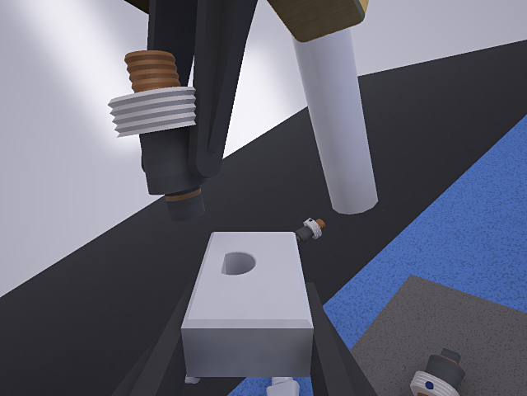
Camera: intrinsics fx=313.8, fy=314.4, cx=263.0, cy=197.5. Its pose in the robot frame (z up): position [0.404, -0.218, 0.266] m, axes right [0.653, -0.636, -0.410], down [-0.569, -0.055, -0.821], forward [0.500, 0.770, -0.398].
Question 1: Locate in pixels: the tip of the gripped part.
[187, 215]
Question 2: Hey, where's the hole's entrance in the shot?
[235, 262]
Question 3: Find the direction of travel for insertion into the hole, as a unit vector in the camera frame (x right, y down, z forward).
[0.00, 0.93, 0.37]
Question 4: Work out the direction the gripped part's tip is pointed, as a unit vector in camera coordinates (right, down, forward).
[0.16, 0.95, 0.26]
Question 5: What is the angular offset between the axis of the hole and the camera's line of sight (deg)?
57°
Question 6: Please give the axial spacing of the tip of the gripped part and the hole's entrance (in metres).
0.0080 m
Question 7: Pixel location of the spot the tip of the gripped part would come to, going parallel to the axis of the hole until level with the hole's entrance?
[189, 235]
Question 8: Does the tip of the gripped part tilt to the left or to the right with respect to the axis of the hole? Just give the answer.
right
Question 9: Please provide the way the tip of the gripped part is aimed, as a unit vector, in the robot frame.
[-0.31, 0.04, -0.95]
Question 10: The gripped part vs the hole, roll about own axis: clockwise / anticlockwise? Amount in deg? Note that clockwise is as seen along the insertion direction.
clockwise, 15°
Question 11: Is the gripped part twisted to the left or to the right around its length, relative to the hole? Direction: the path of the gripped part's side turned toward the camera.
left
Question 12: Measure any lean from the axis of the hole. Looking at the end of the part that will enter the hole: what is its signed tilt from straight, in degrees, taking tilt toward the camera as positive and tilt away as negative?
8°
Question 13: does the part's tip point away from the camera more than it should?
no
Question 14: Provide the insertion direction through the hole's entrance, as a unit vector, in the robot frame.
[-0.34, 0.24, -0.91]
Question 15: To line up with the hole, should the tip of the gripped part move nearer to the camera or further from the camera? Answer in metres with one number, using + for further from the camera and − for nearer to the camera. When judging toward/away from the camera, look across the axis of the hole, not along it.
-0.0202
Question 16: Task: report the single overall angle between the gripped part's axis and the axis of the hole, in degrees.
11°
